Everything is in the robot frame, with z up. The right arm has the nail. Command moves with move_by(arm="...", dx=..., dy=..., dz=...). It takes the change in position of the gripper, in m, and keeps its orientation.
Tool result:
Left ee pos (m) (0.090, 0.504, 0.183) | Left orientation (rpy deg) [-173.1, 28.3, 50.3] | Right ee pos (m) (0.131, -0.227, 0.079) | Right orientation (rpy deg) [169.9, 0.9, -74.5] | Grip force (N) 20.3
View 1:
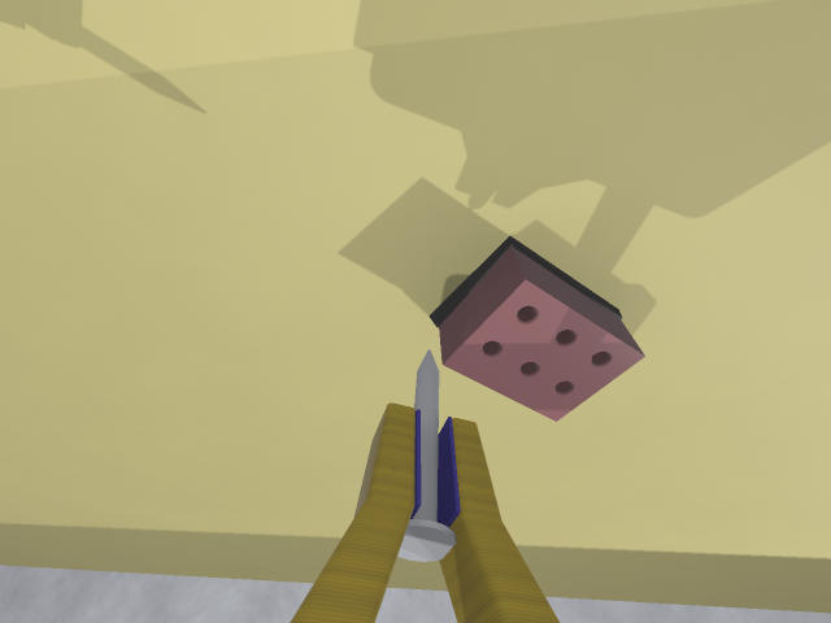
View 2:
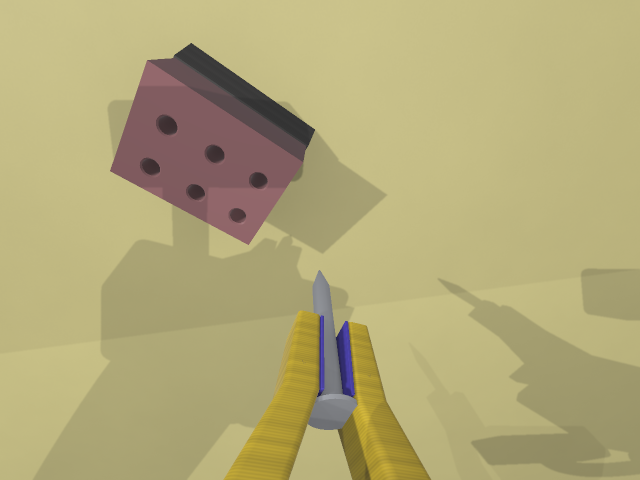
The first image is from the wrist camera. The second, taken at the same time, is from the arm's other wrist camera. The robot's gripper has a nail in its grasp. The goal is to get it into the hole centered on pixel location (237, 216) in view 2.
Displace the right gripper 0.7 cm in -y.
move_by(arm="right", dx=0.000, dy=-0.007, dz=0.000)
